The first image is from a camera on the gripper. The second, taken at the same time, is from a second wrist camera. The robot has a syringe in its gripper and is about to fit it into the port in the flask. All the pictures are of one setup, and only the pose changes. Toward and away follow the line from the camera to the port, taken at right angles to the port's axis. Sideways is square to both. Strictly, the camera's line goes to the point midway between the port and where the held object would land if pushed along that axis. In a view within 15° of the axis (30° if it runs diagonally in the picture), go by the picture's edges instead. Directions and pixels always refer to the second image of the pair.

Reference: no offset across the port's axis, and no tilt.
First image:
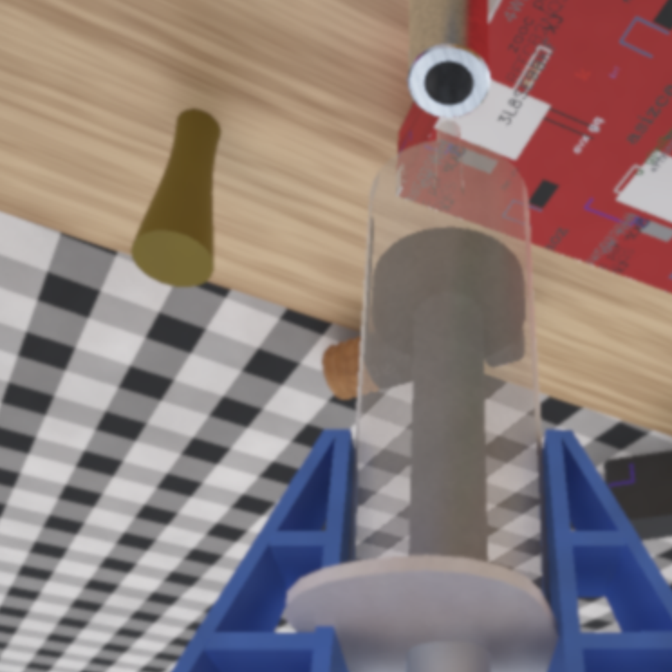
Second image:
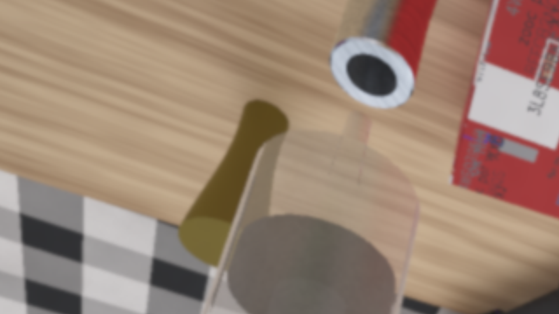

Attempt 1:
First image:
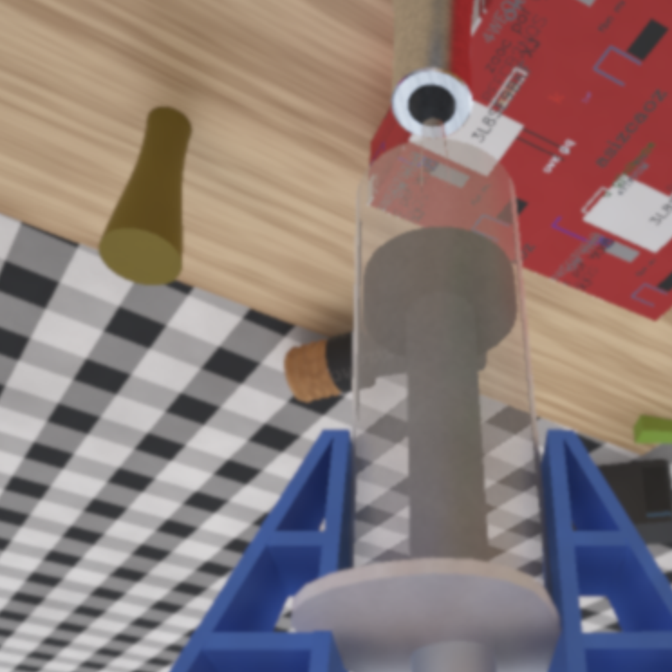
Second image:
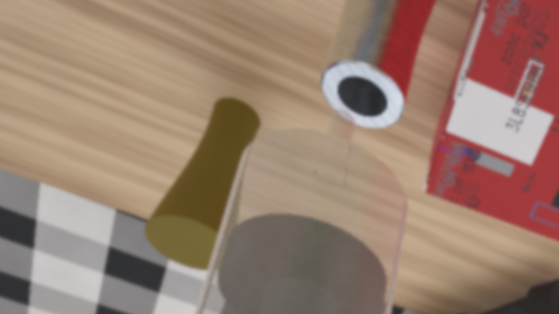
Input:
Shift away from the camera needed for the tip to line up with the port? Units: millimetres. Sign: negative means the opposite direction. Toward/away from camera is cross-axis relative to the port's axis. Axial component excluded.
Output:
4

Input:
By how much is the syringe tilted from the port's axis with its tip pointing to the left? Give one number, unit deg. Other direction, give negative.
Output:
2

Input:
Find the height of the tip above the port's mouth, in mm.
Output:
11

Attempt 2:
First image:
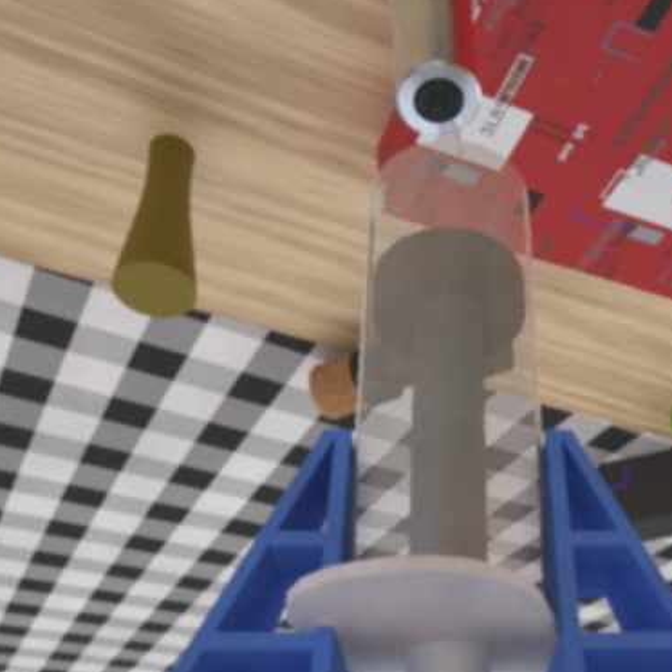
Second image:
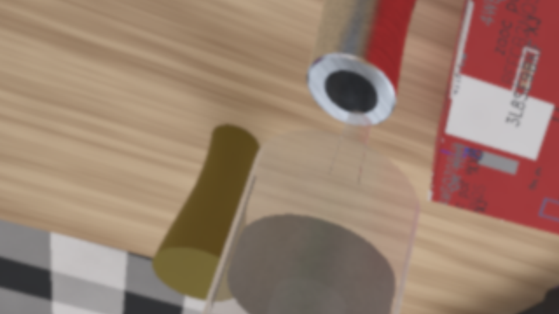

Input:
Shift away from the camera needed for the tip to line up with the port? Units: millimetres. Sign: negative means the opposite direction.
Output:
-1

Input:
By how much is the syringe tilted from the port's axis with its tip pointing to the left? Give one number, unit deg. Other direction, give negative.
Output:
-3

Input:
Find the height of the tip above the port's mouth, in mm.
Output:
5

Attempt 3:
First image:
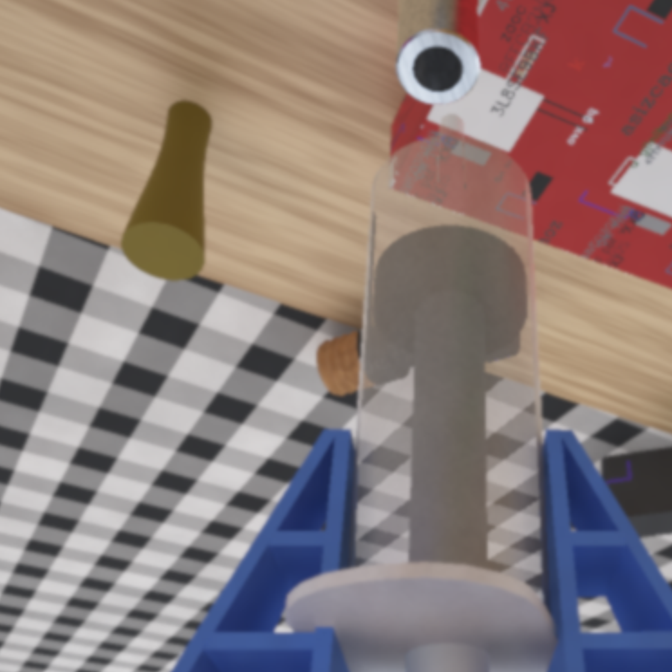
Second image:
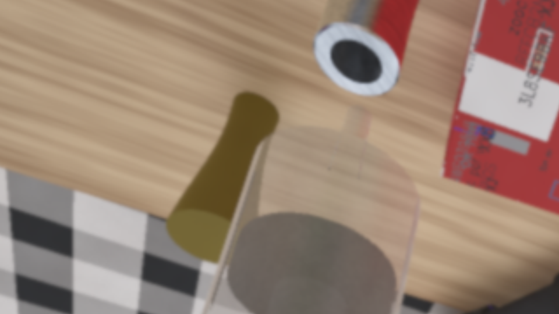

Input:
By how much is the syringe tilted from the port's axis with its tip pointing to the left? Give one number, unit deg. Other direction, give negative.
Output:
0

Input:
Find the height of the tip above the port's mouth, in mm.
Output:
11

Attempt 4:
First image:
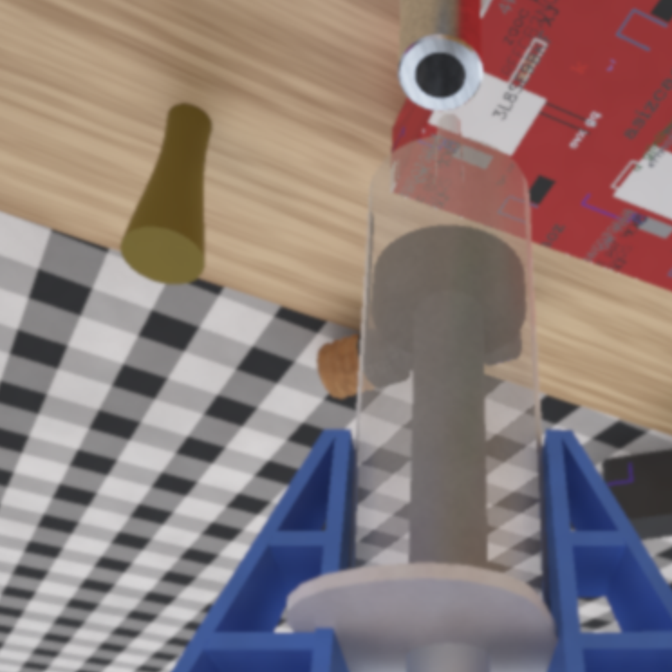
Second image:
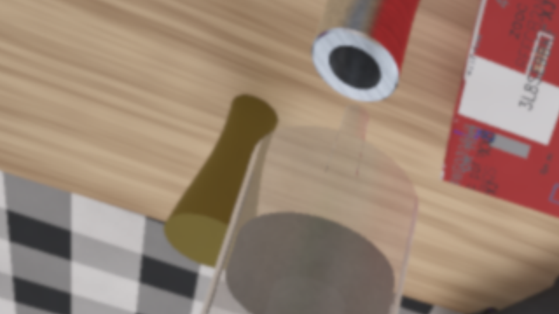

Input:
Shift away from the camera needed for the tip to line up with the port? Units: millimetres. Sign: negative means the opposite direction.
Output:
-1

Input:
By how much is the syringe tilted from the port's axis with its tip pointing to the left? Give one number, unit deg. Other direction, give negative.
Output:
1

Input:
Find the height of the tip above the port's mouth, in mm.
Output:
9

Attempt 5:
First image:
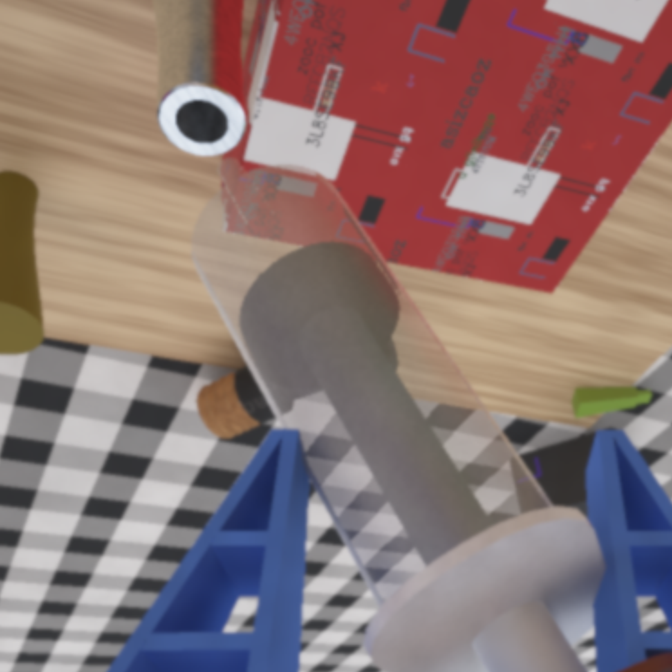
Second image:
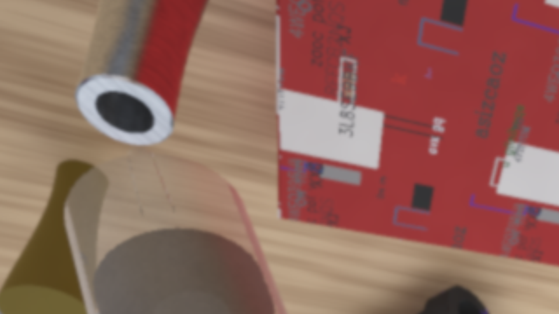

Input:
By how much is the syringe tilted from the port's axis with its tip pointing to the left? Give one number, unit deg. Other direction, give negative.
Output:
15

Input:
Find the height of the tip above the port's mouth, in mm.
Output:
11
